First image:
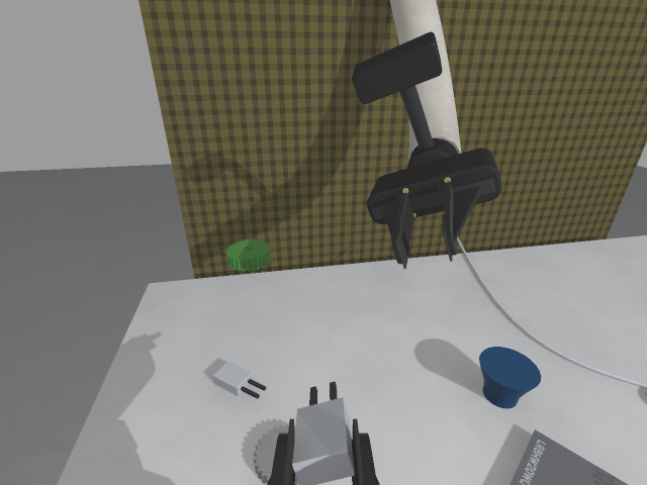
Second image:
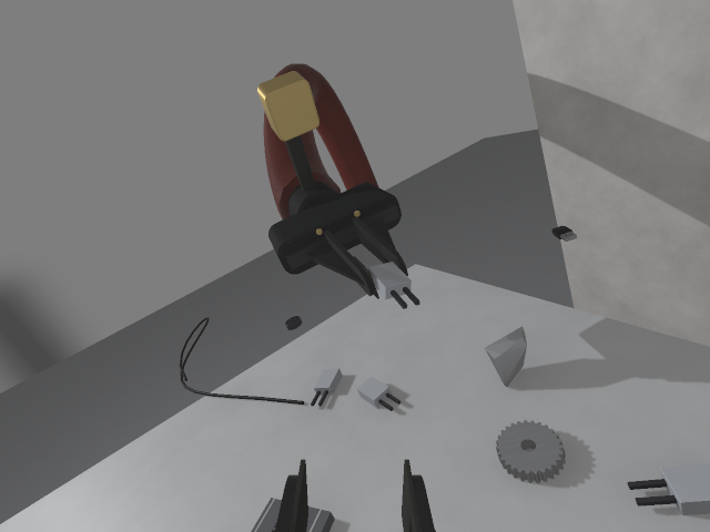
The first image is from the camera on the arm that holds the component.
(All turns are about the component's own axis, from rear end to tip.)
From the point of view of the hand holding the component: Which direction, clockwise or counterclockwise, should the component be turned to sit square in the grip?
clockwise
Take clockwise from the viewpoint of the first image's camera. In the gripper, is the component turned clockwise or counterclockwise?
counterclockwise
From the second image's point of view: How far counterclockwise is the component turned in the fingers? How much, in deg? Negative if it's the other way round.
-16
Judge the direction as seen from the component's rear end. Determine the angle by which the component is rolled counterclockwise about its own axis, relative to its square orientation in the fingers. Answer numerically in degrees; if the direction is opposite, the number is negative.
16
